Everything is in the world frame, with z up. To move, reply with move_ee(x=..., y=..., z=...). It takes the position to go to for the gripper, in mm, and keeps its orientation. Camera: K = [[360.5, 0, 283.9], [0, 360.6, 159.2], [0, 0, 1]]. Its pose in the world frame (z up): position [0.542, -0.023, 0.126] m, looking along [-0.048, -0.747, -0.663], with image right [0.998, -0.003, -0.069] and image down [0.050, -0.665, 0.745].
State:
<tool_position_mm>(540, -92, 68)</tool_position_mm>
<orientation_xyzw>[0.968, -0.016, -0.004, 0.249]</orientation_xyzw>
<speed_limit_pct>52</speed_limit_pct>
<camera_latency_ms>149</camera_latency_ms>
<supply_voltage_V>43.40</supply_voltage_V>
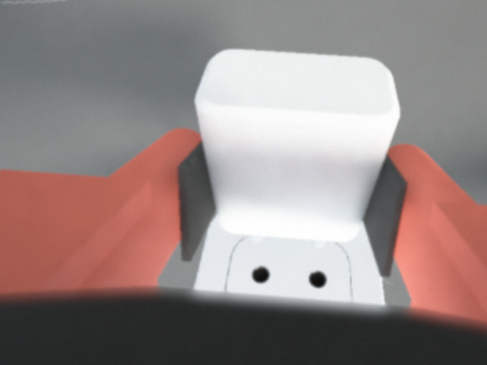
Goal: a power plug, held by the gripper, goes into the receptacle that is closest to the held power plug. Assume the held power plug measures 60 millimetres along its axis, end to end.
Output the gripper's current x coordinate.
540 mm
